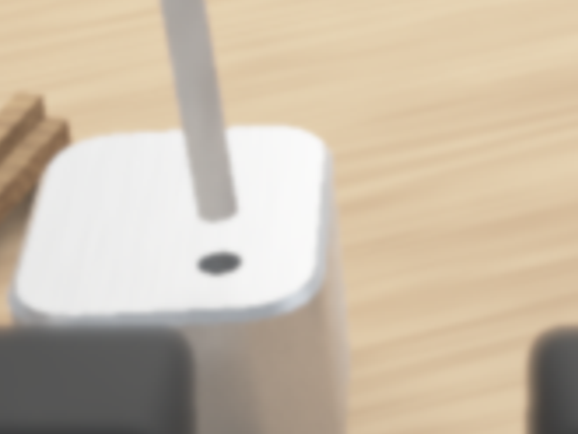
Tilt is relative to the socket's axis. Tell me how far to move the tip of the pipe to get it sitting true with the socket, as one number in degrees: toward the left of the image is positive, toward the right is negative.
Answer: 2°
